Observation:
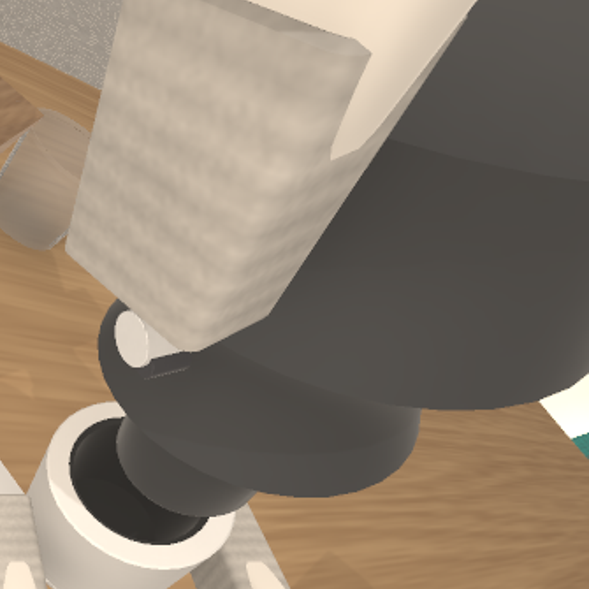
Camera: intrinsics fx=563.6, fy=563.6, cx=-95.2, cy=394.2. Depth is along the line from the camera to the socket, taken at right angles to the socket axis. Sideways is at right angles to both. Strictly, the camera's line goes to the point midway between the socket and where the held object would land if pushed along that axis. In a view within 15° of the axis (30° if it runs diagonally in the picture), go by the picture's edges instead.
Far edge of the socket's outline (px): (173, 437)
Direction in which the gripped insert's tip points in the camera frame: [0.03, 0.60, 0.80]
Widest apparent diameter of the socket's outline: 142 px
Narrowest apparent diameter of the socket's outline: 107 px
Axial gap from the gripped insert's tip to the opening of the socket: 9 mm
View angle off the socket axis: 36°
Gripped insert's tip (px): (183, 458)

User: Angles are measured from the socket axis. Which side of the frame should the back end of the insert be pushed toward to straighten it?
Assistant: Right

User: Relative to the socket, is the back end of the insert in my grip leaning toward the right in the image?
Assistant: No
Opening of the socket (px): (140, 476)
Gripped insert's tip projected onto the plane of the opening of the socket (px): (161, 483)
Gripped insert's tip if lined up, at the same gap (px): (160, 451)
